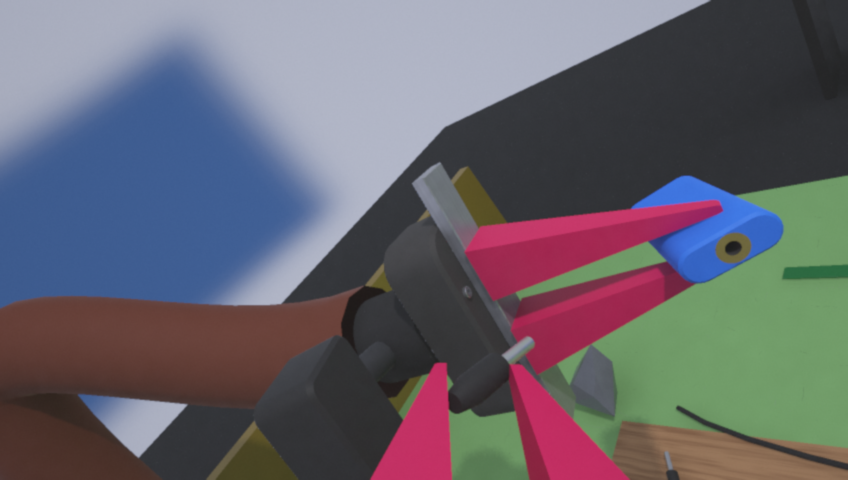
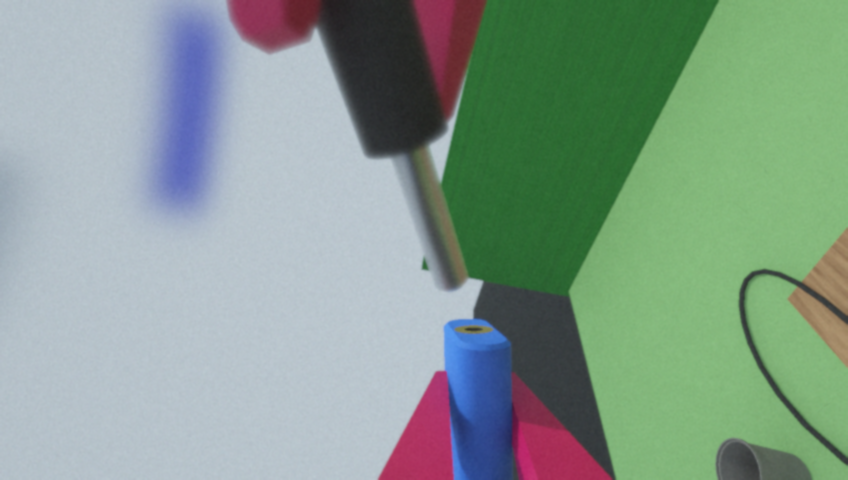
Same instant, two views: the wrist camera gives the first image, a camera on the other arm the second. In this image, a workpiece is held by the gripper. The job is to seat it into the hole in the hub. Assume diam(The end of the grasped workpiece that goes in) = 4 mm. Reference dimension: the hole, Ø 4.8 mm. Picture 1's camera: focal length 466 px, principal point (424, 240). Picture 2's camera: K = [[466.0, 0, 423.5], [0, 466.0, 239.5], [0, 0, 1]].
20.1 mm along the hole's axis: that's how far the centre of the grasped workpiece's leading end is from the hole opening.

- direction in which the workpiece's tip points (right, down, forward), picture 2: [0.28, 0.83, 0.48]
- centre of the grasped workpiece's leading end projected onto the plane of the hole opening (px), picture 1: (526, 312)
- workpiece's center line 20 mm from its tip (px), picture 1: (494, 370)
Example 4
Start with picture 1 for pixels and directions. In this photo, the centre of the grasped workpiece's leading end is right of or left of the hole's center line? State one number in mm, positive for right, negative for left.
-60.9
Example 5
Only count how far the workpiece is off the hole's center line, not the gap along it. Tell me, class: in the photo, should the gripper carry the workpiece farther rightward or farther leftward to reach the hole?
It should carry it farther rightward.
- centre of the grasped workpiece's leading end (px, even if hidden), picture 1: (529, 341)
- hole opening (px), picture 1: (733, 248)
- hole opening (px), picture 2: (473, 329)
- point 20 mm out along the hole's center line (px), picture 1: (767, 271)
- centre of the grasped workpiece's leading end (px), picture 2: (452, 284)
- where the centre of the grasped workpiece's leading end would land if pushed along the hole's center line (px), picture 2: (455, 454)
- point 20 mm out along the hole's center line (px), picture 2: (472, 252)
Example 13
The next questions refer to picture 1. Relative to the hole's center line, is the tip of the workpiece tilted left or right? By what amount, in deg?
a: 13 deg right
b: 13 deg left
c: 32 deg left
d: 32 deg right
d
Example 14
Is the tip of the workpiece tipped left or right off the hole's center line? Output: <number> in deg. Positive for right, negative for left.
32
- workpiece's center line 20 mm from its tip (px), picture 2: (399, 120)
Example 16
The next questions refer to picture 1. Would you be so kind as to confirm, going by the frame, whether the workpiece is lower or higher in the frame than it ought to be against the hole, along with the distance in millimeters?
Lower, 26.9 mm
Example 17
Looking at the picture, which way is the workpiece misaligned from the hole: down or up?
Down
